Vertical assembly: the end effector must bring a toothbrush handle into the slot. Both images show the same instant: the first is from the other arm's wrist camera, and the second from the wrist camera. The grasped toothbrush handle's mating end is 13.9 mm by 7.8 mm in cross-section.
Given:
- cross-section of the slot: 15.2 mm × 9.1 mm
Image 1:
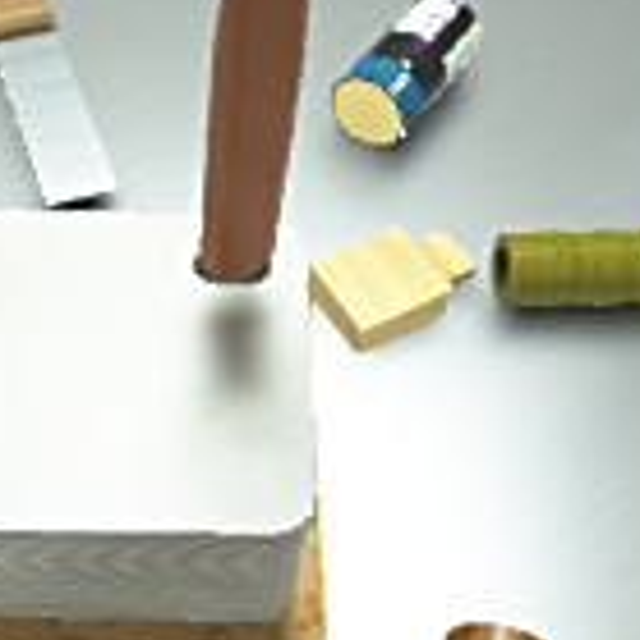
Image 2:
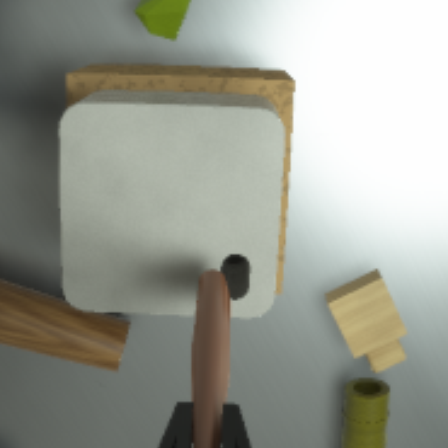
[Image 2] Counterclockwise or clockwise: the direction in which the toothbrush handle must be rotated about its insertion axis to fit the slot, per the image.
clockwise

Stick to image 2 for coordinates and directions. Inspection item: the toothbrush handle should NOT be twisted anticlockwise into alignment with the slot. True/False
True

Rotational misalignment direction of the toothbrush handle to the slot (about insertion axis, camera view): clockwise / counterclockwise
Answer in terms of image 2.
counterclockwise

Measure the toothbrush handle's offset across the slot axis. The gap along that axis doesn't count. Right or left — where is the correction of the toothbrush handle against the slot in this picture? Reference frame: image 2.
Right

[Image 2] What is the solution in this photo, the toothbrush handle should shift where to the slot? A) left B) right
B

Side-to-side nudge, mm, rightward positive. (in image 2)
6.0 mm

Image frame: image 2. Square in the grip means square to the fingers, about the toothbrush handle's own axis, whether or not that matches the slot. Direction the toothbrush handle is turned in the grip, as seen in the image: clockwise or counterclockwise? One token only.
counterclockwise

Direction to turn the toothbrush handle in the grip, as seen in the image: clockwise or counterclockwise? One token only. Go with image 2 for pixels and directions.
clockwise

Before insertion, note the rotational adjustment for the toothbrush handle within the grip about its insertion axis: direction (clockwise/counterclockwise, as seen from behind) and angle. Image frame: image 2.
Clockwise, 16.8°
